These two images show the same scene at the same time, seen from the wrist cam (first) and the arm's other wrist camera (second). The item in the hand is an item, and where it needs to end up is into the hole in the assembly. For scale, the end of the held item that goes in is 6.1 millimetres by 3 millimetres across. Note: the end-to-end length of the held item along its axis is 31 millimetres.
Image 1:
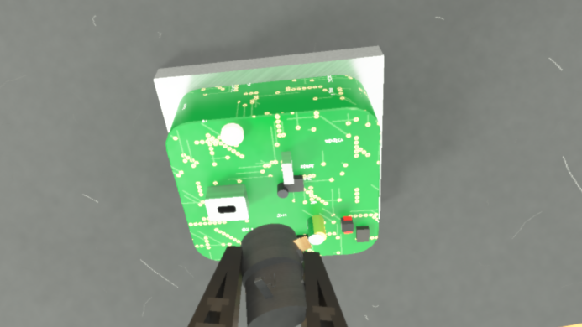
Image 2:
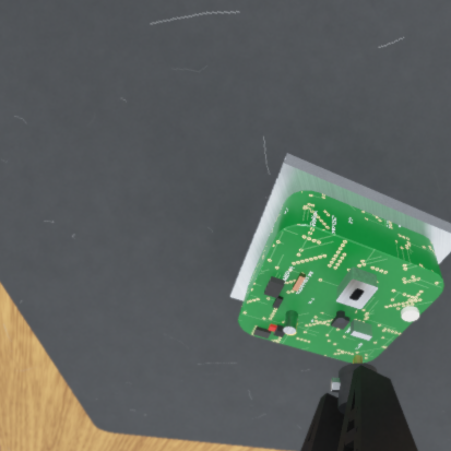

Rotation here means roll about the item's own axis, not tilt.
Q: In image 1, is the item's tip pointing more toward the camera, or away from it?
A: Away
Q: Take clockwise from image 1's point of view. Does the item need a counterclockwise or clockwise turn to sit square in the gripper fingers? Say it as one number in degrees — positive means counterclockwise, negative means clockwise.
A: -25.6
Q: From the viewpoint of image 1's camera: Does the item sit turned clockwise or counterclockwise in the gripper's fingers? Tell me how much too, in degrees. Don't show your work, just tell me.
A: Counterclockwise, 25.6°
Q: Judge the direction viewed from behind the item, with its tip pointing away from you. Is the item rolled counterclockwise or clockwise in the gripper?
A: Counterclockwise
